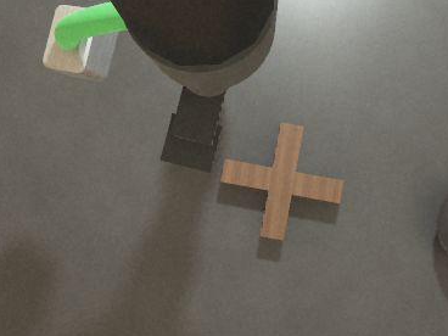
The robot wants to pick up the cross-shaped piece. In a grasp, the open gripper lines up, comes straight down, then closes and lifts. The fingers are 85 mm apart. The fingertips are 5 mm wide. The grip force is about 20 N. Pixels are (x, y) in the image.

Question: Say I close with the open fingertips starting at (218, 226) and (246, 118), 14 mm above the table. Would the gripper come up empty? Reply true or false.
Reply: false
